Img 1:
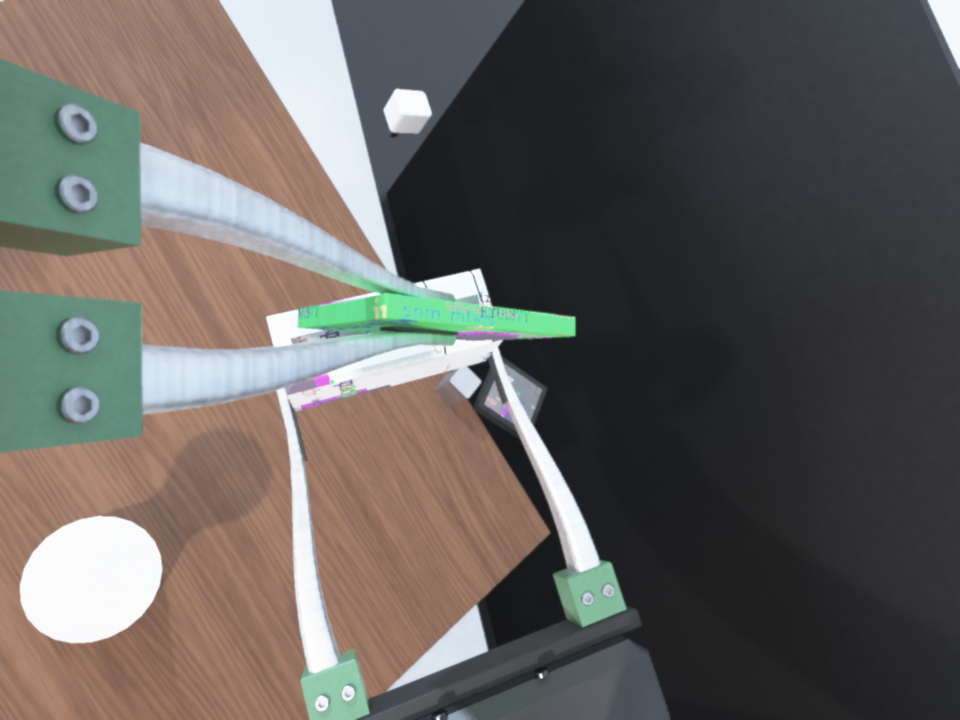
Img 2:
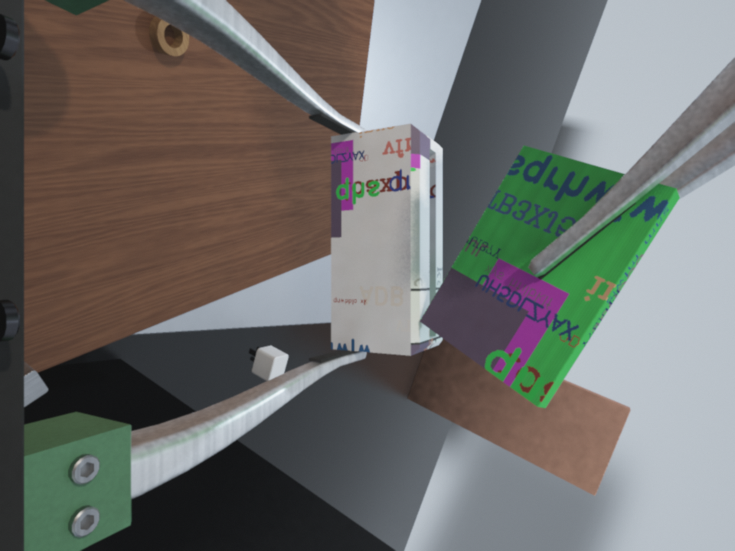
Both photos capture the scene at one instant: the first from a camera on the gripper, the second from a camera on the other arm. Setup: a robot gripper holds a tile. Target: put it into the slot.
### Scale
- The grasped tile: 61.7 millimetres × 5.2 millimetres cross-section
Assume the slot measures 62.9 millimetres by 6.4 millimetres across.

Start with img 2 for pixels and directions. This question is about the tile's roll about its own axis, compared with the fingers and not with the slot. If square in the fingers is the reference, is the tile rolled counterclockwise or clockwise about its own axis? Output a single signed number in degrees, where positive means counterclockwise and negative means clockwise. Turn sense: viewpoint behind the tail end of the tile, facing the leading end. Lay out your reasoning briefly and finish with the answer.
Across its leading end, its midline runs from (423, 322) to (526, 149)
Square in the fingers, that would run from (425, 323) to (525, 147)
So it's rolled about 2° clockwise
Final answer: -2
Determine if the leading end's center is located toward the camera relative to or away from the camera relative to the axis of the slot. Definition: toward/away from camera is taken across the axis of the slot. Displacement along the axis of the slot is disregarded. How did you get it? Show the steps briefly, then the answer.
Img 2: leading end at (474, 238), slot at (432, 243)
Img 1: leading end at (395, 326), slot at (390, 324)
Let g be the gap along the axis, d the offset away from img 2's camera, and s the offset downward in img 2
s ≈ -1.4 mm
In img 2 it looks 12.7 mm out along the axis: 0.94 g + 0.34 d = 12.7
In img 1 it looks -0.5 mm out along the axis: 0.31 g + 0.83 d + 0.47 s = -0.5
Solving: g = 15.5 mm, d = -5.6 mm
Final answer: Toward
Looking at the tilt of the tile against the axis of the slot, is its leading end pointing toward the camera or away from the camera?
Away
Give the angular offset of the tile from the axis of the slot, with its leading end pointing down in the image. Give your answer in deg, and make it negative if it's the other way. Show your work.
Leading end at (474, 238)
30 mm back along its center line: (558, 279)
If it were straight, that would be at (580, 233)
The difference has a component of 43.5 px down in the image
At about 3.65 px/mm, that's 43.5 / 3.65 = 11.9 mm
Its tail end leans asin(11.9 / 30) = 23° that way, so its leading end points up in the image
Final answer: -23
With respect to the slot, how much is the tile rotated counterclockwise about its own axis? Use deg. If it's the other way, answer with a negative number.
-13
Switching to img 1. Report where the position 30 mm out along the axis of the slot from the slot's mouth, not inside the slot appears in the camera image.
(395, 291)
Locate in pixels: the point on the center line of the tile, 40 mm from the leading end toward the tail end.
(483, 318)
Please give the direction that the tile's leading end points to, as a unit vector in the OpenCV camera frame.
[-0.66, 0.01, 0.75]
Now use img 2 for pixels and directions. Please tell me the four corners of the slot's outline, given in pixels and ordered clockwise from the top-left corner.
(429, 148), (436, 152), (436, 336), (429, 338)
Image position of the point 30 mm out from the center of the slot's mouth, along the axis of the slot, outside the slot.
(525, 240)
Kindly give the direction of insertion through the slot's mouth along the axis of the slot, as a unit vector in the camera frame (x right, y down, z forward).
[-0.89, 0.00, 0.46]
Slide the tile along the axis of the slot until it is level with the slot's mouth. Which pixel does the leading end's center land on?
(426, 239)
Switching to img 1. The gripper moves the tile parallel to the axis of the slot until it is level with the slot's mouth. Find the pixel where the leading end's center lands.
(392, 341)
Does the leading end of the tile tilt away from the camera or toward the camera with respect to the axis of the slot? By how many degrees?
Away, 7°
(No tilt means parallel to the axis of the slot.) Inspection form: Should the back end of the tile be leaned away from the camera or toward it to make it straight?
The back end should be leaned 7° away from the camera.
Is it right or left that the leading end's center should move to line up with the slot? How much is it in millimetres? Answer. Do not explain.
Left, 1.7 mm
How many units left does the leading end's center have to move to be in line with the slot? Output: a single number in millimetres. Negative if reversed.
1.7
